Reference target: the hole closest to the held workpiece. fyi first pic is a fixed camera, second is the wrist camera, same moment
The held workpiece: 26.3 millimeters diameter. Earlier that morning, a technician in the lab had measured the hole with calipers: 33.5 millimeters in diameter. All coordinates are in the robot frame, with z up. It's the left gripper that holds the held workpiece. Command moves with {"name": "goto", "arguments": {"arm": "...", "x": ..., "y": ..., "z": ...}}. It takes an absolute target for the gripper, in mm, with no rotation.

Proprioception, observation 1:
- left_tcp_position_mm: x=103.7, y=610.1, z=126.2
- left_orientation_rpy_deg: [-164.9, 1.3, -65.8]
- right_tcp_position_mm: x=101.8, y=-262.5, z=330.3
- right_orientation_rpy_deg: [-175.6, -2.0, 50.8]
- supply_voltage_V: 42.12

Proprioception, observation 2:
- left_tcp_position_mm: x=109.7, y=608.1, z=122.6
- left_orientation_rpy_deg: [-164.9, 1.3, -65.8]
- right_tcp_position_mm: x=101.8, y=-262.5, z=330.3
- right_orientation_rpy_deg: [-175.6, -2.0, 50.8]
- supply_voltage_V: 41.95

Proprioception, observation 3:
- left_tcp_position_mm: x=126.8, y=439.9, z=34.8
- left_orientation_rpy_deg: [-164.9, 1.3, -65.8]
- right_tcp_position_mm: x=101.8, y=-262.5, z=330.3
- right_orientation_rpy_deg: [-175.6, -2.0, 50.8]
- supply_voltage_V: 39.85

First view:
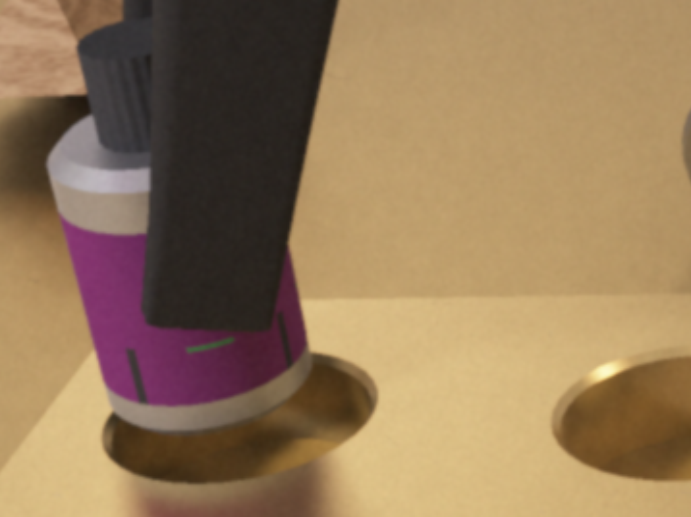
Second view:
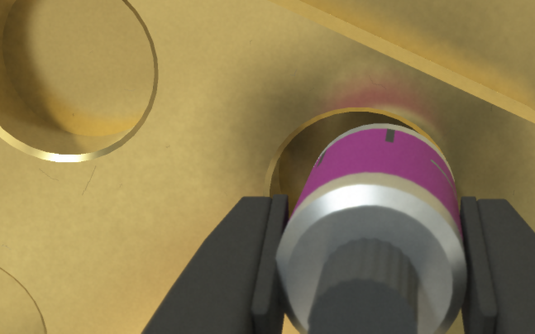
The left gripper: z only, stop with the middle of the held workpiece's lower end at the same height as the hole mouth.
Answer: {"name": "goto", "arguments": {"arm": "left", "x": 126.8, "y": 439.9, "z": 32.8}}
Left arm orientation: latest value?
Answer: [-164.9, 1.3, -65.8]
